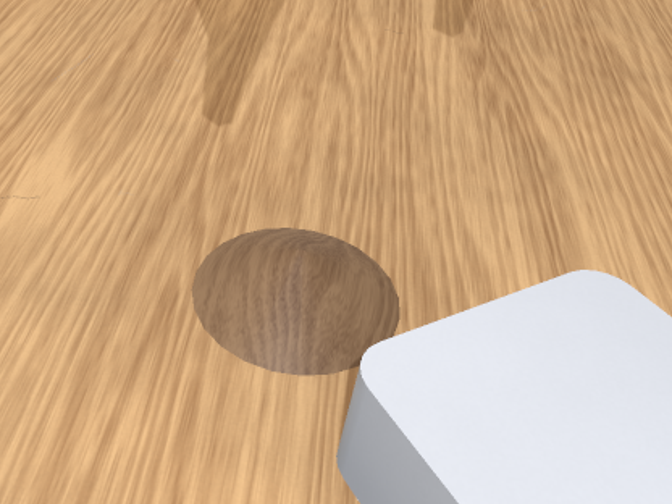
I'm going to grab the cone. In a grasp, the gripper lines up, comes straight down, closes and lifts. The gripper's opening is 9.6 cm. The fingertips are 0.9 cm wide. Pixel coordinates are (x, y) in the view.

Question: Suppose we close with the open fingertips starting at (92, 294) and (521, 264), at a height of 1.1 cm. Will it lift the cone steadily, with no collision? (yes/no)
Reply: no
